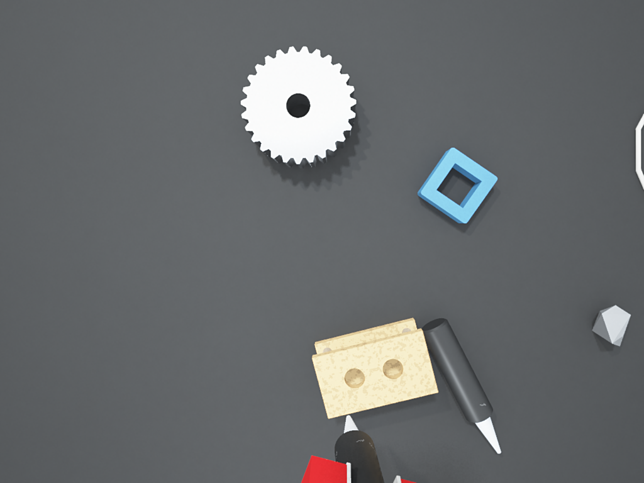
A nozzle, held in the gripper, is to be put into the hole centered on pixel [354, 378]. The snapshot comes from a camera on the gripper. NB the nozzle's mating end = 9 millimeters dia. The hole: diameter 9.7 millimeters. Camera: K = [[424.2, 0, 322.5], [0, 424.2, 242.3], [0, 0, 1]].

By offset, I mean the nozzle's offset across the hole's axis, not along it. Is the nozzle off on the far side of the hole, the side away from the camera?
Yes
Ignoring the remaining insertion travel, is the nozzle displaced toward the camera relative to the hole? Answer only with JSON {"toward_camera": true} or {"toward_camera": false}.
{"toward_camera": false}
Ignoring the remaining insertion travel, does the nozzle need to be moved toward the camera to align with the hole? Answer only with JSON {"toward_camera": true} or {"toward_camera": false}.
{"toward_camera": true}
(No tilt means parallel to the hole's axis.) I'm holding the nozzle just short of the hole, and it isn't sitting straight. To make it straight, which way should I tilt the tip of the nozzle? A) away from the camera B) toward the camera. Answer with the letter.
A
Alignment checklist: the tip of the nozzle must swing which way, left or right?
right
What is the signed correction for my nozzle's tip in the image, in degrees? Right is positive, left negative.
4°
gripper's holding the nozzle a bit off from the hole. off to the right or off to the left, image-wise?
to the left
